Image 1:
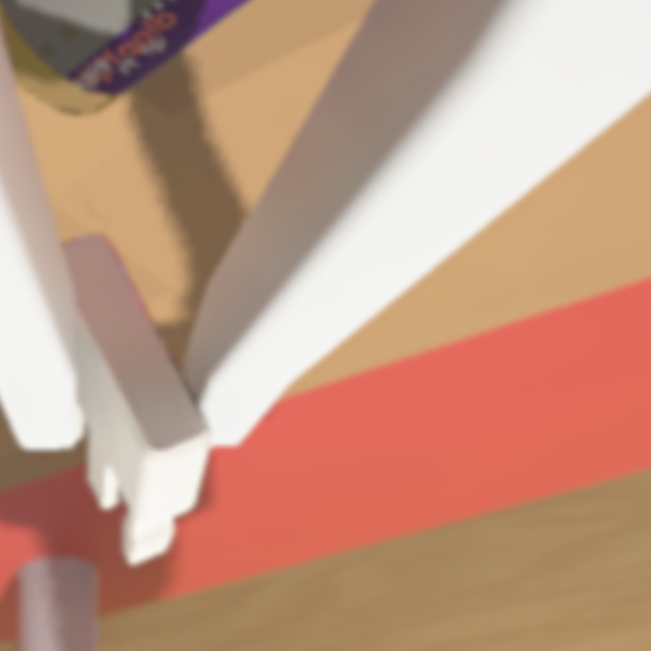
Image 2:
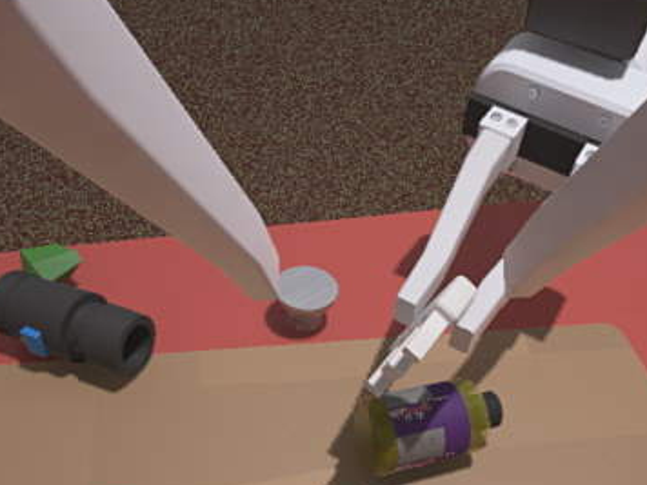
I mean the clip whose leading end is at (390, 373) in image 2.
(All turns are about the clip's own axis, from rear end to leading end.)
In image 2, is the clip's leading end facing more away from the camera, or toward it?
Toward

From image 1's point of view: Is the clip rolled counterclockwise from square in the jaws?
Yes

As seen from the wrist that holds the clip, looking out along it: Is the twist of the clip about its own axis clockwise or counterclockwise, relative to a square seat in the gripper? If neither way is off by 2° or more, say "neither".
Counterclockwise
